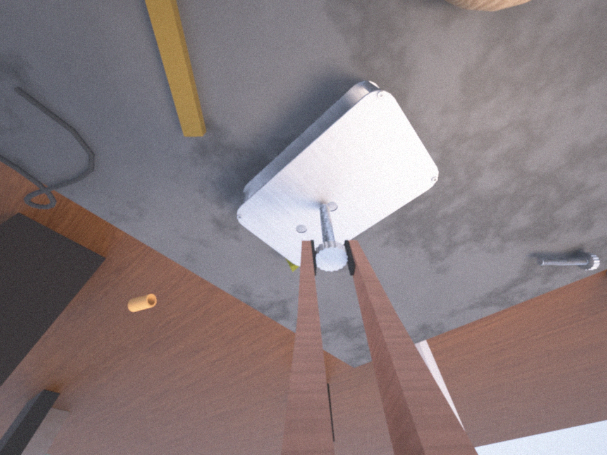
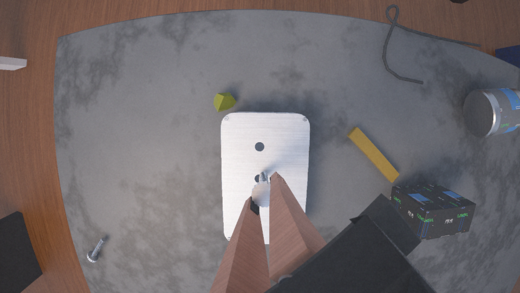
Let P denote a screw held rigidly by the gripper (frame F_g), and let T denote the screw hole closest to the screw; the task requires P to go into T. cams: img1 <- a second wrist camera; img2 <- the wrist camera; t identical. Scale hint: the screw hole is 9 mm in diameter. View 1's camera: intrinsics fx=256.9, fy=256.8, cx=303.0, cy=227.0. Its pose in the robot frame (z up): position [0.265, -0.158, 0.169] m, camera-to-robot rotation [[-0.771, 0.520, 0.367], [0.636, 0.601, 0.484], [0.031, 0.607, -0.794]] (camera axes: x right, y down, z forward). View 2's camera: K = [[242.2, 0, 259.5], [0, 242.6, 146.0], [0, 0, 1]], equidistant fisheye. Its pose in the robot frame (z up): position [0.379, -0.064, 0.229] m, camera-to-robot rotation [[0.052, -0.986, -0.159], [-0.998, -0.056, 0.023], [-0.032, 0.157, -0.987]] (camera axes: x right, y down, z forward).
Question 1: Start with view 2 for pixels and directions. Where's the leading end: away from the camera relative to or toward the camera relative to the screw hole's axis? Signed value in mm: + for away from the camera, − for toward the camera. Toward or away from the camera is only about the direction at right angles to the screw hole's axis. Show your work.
View 2: leading end at (263, 175), screw hole at (259, 178)
View 1: leading end at (324, 208), screw hole at (331, 206)
Let g be the gap along the axis, d the offset away from view 2's camera, and s the offset to the right in view 2
s ≈ 3.7 mm
In view 2 it looks -3.9 mm out along the axis: 0.29 g + 0.96 d - 0.03 s = -3.9
In view 1 it looks -0.1 mm out along the axis: 0.55 g - 0.33 d - 0.76 s = -0.1
Solving: g = 2.2 mm, d = -4.6 mm
=> -4.6
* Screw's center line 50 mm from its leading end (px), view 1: (330, 253)
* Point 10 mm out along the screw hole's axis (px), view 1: (333, 214)
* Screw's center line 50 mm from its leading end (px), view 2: (264, 192)
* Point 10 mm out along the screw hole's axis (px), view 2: (258, 181)
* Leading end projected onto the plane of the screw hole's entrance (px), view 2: (263, 174)
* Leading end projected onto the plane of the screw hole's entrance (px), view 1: (324, 206)

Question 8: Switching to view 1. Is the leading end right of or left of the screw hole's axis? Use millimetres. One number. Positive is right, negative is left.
-5.7

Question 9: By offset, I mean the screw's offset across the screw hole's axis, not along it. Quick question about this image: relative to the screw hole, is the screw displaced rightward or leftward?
It's displaced leftward.
